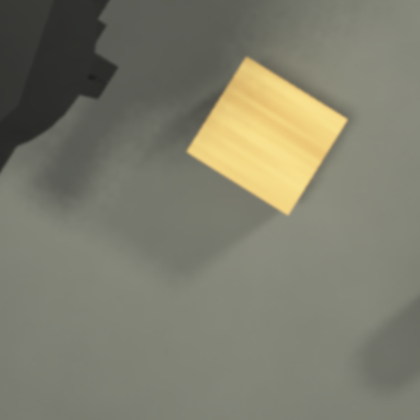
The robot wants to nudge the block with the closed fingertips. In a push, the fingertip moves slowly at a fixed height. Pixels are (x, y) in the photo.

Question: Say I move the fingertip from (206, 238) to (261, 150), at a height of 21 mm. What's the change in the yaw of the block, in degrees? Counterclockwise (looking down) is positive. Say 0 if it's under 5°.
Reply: 0
